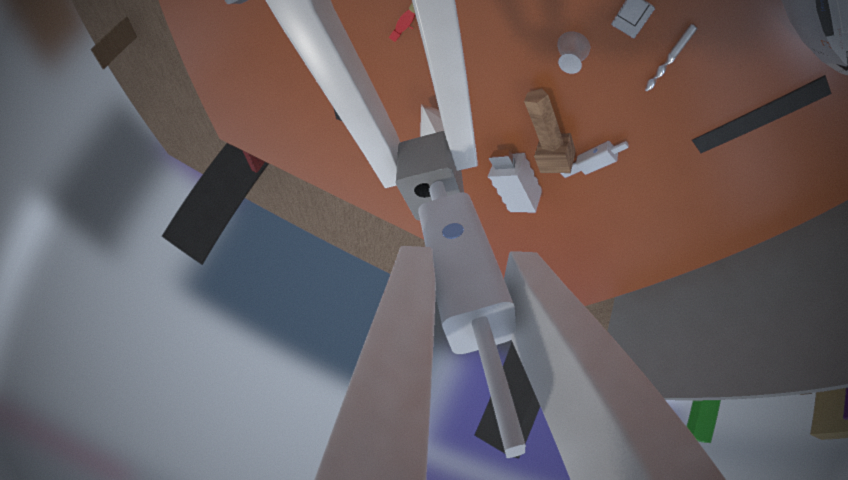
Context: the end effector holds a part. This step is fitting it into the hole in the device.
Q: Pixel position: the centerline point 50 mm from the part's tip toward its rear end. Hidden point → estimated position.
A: [473, 300]
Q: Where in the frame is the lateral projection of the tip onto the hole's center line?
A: [424, 192]
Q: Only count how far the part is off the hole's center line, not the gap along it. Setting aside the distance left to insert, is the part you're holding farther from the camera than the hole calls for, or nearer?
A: Nearer
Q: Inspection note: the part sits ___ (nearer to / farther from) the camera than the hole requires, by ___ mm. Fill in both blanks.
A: Nearer to, 1.9 mm
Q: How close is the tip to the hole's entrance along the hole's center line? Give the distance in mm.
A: 1.2 mm
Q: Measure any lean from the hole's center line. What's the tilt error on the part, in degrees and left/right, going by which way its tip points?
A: 8° left
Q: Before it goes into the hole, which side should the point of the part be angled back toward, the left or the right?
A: It should be angled back toward the right.
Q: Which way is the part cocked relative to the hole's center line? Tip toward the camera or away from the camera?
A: Away
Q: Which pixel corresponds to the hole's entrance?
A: [424, 190]
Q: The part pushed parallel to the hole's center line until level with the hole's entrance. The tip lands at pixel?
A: [438, 186]
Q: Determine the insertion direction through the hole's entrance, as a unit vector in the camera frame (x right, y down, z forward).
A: [-0.01, -0.81, 0.58]
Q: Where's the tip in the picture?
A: [438, 188]
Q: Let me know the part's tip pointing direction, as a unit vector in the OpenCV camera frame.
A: [-0.14, -0.66, 0.74]
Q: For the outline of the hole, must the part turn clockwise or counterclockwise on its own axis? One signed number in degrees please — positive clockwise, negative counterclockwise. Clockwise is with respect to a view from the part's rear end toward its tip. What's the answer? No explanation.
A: -5
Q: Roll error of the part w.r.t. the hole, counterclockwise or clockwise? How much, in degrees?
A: Clockwise, 5°
